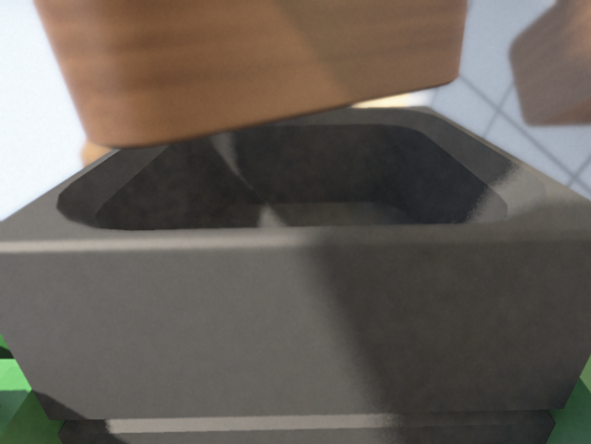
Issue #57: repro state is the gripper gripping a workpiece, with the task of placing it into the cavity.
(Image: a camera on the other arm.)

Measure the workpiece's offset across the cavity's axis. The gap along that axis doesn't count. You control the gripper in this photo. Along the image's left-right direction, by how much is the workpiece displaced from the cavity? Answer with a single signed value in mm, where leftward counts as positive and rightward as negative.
+4.6 mm
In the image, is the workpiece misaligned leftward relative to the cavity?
Yes
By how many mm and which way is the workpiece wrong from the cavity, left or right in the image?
4.6 mm left
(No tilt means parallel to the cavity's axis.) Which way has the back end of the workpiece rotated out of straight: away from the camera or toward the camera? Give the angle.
Toward the camera, 2°
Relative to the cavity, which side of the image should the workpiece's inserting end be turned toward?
Left
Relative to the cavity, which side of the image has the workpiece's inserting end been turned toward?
Right
